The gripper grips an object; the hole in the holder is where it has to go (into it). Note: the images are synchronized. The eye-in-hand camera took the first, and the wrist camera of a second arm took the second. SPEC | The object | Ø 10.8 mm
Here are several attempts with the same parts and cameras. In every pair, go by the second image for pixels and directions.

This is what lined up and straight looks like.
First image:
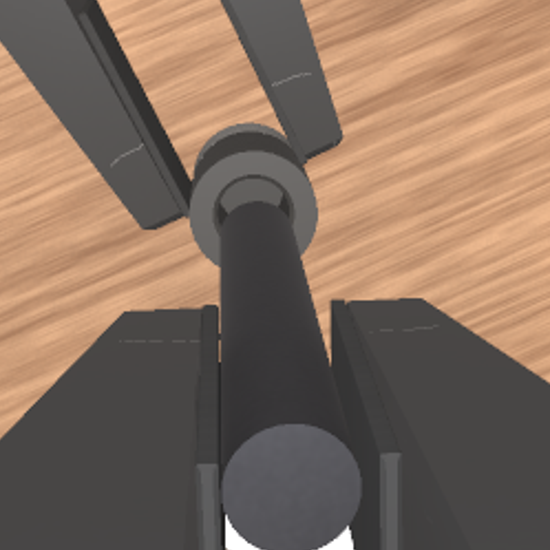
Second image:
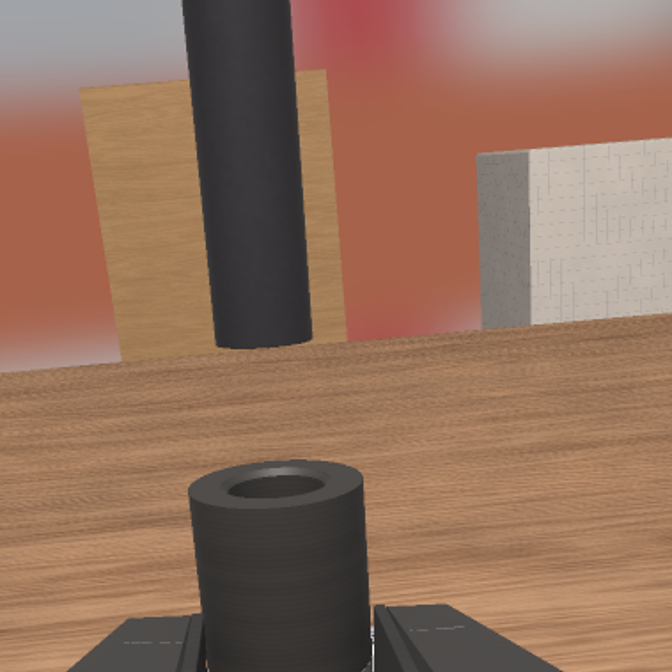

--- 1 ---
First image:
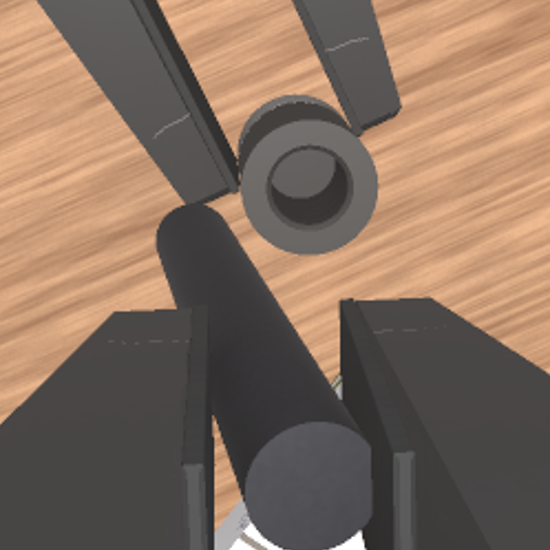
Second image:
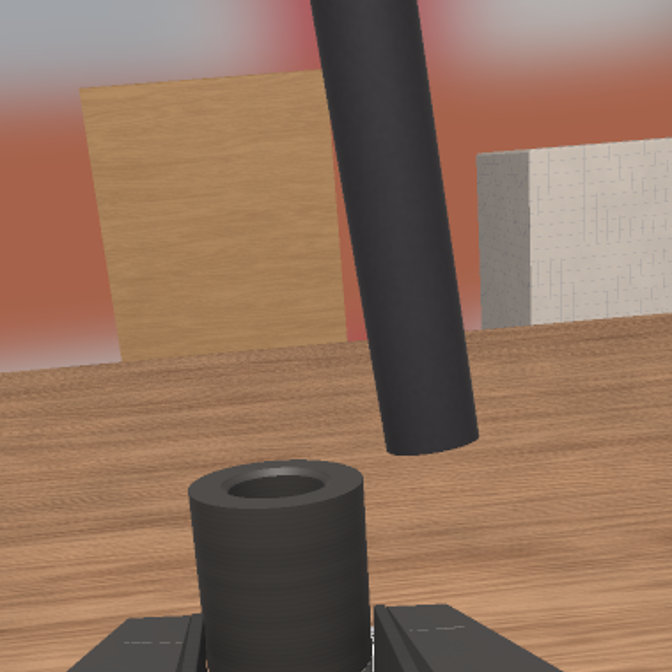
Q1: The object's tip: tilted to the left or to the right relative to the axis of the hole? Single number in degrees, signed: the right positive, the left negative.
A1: 6.8
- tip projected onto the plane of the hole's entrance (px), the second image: (433, 471)
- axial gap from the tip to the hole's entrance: 3.4 mm

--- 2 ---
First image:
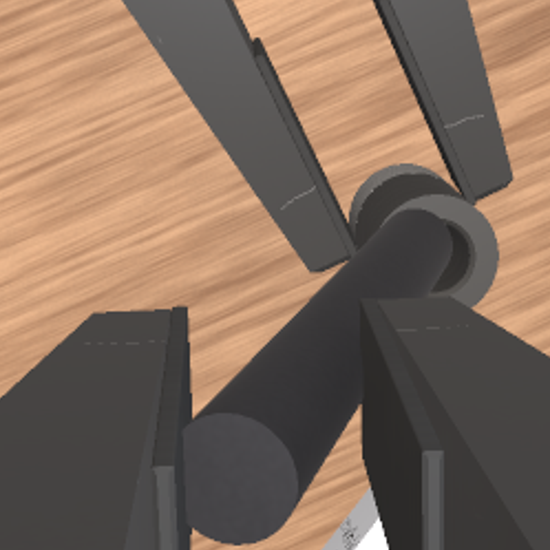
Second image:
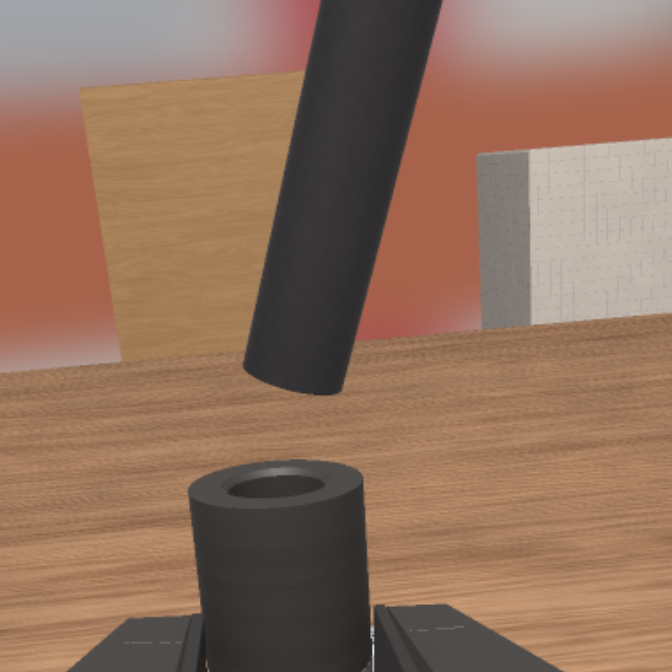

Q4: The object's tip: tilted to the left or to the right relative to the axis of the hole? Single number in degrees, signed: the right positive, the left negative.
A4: -16.9
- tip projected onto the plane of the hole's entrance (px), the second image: (301, 496)
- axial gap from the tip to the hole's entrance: 13.3 mm
